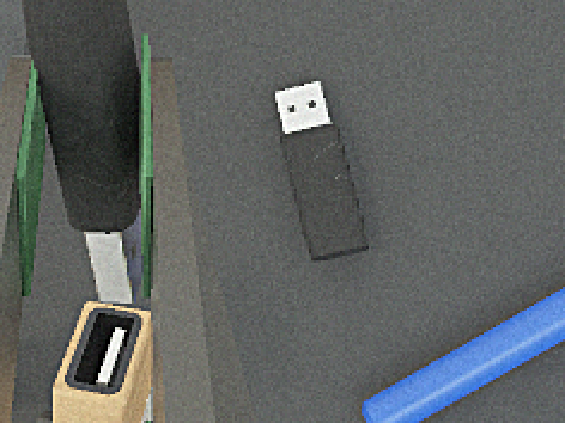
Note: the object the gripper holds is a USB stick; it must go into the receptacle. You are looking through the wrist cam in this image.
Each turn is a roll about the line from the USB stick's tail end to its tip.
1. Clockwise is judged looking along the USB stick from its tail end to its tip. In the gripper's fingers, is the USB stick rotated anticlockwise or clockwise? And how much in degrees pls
14° clockwise

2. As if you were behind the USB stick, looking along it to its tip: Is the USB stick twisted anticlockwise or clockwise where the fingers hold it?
Clockwise
